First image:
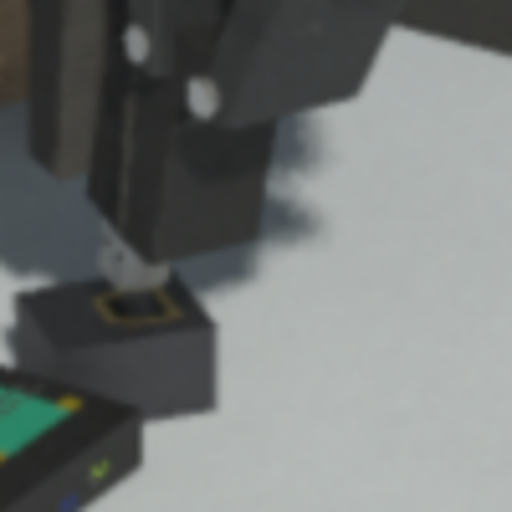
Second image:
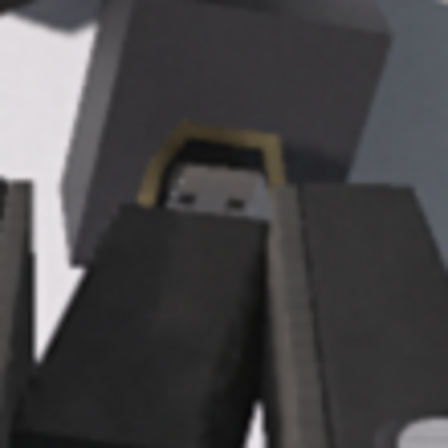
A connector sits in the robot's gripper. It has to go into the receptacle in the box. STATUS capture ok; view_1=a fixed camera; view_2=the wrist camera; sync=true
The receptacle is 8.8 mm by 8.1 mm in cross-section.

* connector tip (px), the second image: [222, 211]
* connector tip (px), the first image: [130, 272]
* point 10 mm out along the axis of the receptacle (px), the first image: [135, 242]
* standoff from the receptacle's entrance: 5.6 mm
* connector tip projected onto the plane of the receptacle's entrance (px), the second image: [212, 176]
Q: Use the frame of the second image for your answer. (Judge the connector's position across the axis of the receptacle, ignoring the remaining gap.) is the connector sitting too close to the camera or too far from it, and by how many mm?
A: too close to the camera, 0.9 mm
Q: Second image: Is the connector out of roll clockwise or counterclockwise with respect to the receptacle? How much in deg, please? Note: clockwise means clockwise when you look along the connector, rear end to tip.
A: counterclockwise, 12°
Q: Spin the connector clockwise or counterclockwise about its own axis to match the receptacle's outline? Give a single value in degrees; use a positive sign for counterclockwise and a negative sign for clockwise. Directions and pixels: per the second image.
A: -12
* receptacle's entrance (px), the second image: [213, 187]
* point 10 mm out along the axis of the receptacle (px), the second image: [231, 251]
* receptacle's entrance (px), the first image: [135, 306]
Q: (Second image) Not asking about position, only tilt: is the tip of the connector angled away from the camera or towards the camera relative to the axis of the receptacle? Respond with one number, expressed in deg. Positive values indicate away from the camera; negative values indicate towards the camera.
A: 7
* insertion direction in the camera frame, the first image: [0.01, 0.83, 0.56]
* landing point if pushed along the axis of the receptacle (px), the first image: [130, 308]
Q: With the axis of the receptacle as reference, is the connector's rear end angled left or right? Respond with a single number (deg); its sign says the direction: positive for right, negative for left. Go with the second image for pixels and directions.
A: -17
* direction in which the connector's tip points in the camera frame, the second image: [0.26, -0.46, 0.85]
